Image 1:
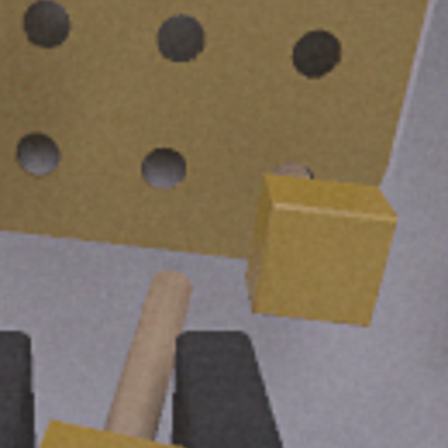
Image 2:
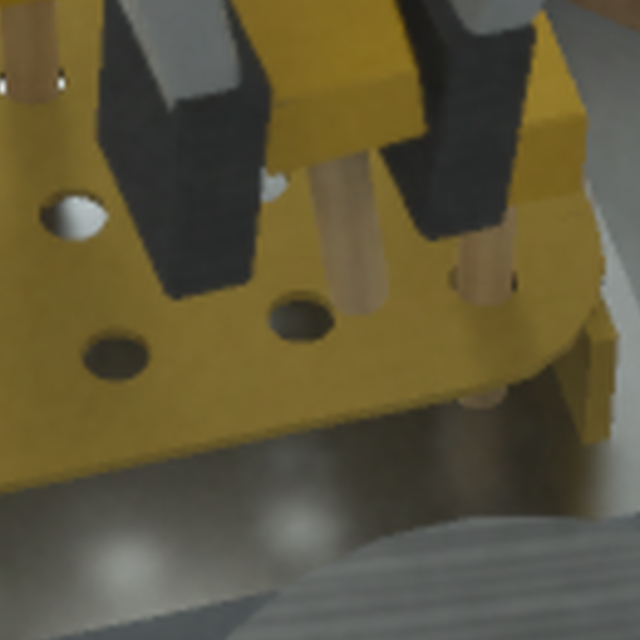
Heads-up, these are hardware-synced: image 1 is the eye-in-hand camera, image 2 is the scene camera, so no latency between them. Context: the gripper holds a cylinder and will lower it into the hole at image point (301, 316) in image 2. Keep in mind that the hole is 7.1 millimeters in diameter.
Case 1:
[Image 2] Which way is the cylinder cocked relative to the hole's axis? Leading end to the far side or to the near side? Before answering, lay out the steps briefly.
If it were straight, the cylinder would be seen about 40° from end-on
It's seen about 29° from end-on
Its tail end leans 40 - 29 = 11° to the near side, so its leading end points to the far side
=> Far side

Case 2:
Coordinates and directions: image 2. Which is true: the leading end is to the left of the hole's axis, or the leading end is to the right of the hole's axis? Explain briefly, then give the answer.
Leading end at [359, 293], hole at [301, 316]
Gap along the axis ≈ 16.4 mm
Pushed straight in, it lands at [357, 396]
Its miss has a component of 56.7 px right
Scale that way ≈ 9.79 px/mm
Offset = 56.7 / 9.79 = 5.8 mm
=> Right

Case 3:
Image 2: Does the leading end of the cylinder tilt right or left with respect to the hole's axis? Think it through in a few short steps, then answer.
Leading end at [359, 293]
30 mm back along its center line: [333, 137]
If it were straight, that would be at [362, 86]
The difference has a component of 28.8 px left
At about 10.8 px/mm, that's 28.8 / 10.8 = 2.7 mm
Its tail end leans asin(2.7 / 30) = 5° that way, so its leading end points right
=> Right

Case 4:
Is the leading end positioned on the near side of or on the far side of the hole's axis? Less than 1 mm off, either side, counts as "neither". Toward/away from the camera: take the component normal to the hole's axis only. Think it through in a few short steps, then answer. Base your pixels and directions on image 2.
Image 2: leading end at [359, 293], hole at [301, 316]
Image 1: leading end at [172, 285], hole at [163, 169]
Let g be the gap along the axis, d the offset away from image 2's camera, and s the offset to the right in image 2
s ≈ 5.8 mm
In image 2 it looks 2.3 mm out along the axis: 0.64 g + 0.77 d - 0.01 s = 2.3
In image 1 it looks 16.2 mm out along the axis: 0.3 g - 0.89 d + 0.33 s = 16.2
Solving: g = 16.4 mm, d = -10.5 mm
=> Near side

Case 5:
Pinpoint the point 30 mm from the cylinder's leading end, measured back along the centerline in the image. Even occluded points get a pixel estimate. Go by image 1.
[130, 429]

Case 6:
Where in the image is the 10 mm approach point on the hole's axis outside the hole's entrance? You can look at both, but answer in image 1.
[163, 191]

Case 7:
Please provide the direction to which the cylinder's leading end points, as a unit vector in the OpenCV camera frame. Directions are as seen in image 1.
[0.22, -0.54, 0.81]

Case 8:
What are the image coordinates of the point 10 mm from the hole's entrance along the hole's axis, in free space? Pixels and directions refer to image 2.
[301, 253]

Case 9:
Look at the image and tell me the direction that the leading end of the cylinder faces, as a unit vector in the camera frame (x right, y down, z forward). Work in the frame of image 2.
[0.06, 0.46, 0.89]

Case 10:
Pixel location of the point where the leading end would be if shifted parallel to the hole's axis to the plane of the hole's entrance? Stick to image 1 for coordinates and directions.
[172, 241]
